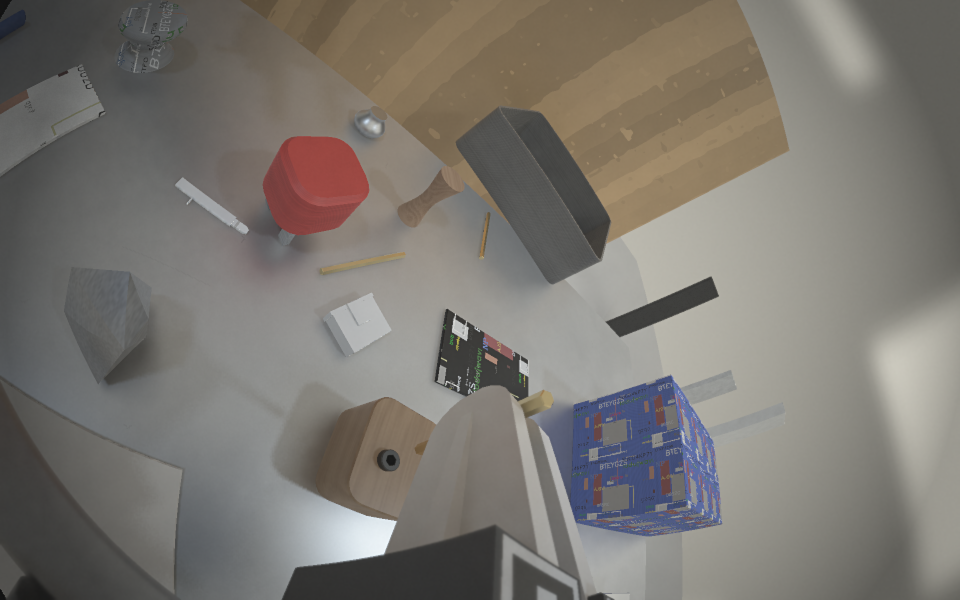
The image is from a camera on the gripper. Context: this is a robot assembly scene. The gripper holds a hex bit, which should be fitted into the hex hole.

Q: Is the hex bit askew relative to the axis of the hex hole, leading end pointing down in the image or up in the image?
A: Down

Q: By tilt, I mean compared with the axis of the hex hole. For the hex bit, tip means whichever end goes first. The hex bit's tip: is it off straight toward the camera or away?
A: Away, by 12°.

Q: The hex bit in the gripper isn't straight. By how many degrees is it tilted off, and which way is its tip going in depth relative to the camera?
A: 12°, tip away from the camera

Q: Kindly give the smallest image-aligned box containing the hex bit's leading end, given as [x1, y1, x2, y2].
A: [414, 444, 424, 455]

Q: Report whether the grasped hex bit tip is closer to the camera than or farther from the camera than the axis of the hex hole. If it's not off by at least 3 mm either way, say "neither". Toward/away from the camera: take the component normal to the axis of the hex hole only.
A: neither

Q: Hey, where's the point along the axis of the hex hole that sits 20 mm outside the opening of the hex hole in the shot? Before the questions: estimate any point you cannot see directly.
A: (424, 457)

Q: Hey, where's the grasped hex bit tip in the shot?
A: (419, 449)

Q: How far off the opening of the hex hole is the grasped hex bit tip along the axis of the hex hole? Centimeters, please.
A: 1.75 cm

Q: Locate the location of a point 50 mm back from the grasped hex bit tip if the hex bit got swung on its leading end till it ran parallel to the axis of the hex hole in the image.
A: (545, 427)

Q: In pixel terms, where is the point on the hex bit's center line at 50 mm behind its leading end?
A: (511, 414)

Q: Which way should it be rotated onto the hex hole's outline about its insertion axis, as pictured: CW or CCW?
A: CCW

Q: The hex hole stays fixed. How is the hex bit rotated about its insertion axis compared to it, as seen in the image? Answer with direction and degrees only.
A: clockwise 24 degrees

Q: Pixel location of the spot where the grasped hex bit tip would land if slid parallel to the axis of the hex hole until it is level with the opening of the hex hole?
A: (391, 453)

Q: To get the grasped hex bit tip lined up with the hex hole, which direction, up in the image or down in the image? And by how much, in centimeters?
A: Down, 0.27 cm

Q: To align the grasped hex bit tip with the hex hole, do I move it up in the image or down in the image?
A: Down

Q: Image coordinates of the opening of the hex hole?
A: (391, 460)

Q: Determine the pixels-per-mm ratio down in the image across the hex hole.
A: 2.6

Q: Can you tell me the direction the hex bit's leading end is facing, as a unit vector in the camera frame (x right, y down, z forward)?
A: [-0.56, 0.48, 0.67]
